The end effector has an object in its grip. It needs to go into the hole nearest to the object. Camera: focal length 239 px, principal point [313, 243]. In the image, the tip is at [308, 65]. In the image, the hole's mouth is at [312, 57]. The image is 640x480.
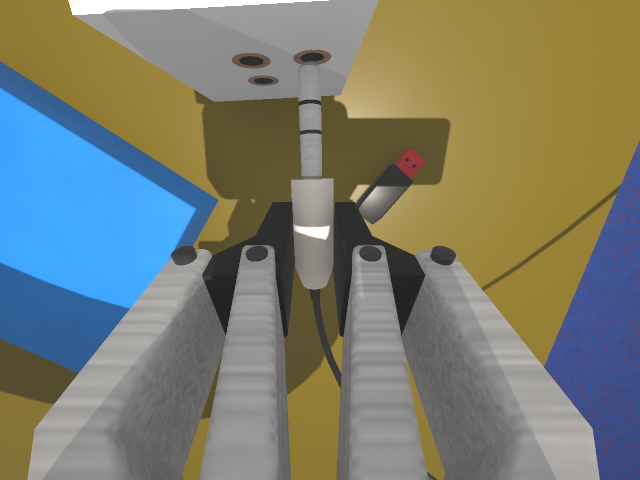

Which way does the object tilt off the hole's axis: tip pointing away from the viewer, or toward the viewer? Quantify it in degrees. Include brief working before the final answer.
If it were straight, the object would be seen about 72° from end-on
It's seen about 70° from end-on
Its rear end leans 72 - 70 = 2° toward the viewer, so its tip points away from the viewer
Final answer: 2° away

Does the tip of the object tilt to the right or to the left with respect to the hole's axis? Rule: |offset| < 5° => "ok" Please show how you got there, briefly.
Tip at [308, 65]
50 mm back along its center line: [313, 240]
If it were straight, that would be at [316, 239]
The difference has a component of 2.8 px to the left
At about 2.96 px/mm, that's 2.8 / 2.96 = 0.9 mm
Its rear end leans asin(0.9 / 50) = 1° that way, so its tip points to the right
Final answer: ok

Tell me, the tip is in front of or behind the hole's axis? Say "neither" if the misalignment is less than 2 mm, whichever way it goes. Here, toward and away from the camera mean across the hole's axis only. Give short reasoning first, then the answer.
Tip at [308, 65], hole at [312, 57]
Gap along the axis ≈ 3.9 mm
Pushed straight in, it lands at [308, 48]
Its miss has a component of 9.4 px toward the viewer
Scale that way ≈ 1.54 px/mm
Offset = 9.4 / 1.54 = 6.1 mm
Final answer: in front

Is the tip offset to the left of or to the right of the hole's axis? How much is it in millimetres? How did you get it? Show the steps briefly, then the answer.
Tip at [308, 65], hole at [312, 57]
Gap along the axis ≈ 3.9 mm
Pushed straight in, it lands at [308, 48]
Its miss has a component of 3.8 px to the left
Scale that way ≈ 3.56 px/mm
Offset = 3.8 / 3.56 = 1.1 mm
Final answer: 1.1 mm left

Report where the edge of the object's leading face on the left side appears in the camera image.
[300, 66]

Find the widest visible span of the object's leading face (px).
16

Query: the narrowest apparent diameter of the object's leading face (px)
7

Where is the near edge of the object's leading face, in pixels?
[308, 62]

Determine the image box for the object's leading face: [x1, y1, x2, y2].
[300, 62, 316, 69]

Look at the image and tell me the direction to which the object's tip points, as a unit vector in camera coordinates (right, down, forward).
[-0.03, -0.96, -0.28]
